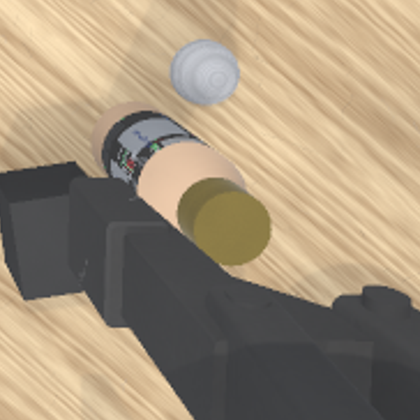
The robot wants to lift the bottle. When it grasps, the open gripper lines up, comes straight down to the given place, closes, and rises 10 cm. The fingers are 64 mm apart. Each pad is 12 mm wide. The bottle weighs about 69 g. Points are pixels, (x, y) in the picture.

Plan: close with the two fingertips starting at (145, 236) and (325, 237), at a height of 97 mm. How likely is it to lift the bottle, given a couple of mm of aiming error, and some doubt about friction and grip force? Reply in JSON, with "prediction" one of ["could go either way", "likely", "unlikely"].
{"prediction": "unlikely"}
